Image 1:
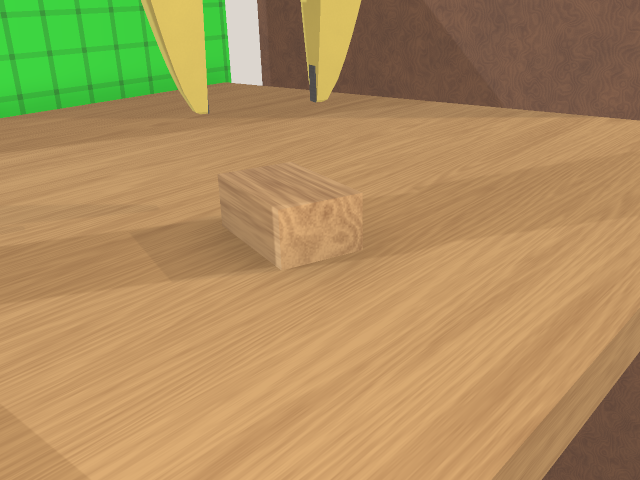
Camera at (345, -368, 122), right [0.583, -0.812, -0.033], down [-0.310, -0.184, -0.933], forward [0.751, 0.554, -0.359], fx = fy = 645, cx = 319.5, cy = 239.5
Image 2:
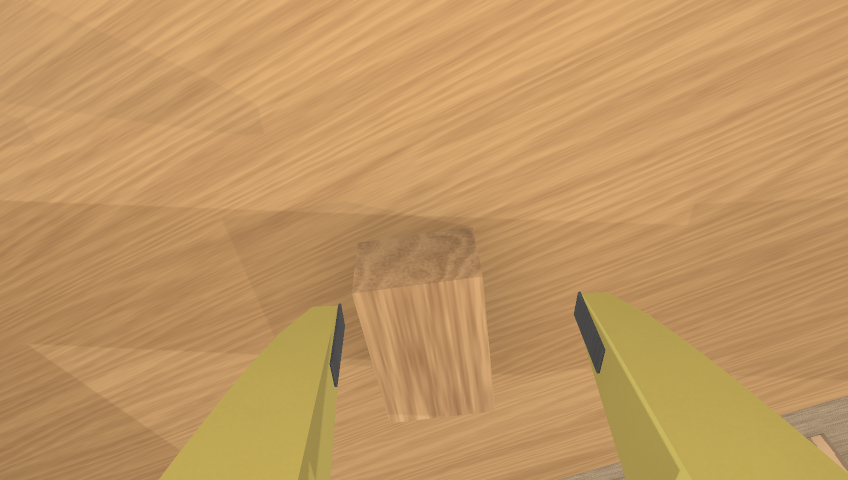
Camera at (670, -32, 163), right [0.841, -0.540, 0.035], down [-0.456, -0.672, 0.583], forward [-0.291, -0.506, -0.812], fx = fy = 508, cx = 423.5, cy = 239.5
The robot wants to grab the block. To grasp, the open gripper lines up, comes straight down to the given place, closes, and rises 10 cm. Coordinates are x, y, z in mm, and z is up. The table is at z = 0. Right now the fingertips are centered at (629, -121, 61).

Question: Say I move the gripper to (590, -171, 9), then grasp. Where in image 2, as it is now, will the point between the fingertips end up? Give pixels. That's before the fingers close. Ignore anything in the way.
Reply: (429, 334)

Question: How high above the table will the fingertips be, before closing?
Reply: 9 mm

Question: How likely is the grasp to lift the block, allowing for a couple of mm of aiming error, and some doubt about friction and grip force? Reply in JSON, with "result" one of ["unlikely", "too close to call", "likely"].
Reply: {"result": "likely"}

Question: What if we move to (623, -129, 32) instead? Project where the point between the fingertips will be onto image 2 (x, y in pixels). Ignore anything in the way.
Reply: (450, 272)

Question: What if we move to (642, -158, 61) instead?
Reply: (559, 363)

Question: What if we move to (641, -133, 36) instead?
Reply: (504, 263)

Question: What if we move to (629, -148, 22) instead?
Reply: (487, 281)

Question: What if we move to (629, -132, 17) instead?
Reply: (464, 243)

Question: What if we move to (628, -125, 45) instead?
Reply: (458, 285)

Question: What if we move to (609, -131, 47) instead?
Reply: (417, 323)

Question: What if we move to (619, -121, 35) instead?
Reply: (426, 266)
